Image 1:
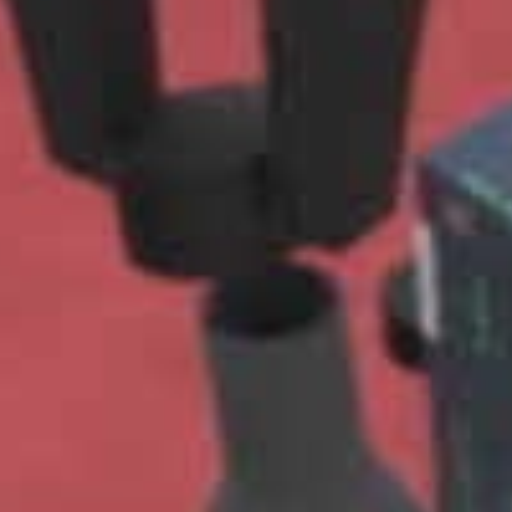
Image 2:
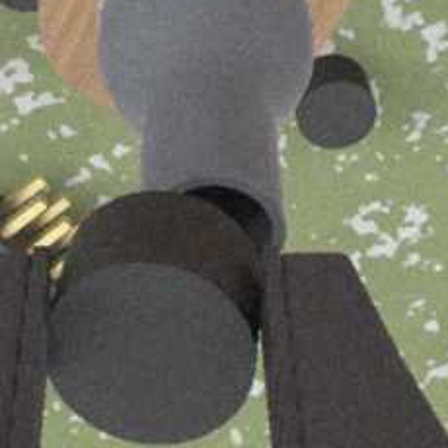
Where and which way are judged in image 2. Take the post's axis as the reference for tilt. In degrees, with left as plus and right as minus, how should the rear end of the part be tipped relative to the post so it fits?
-6°
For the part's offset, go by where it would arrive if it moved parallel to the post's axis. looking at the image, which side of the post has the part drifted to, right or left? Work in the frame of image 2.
left
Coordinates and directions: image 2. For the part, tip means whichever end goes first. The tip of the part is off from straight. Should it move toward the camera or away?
toward
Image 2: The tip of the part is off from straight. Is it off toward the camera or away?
away
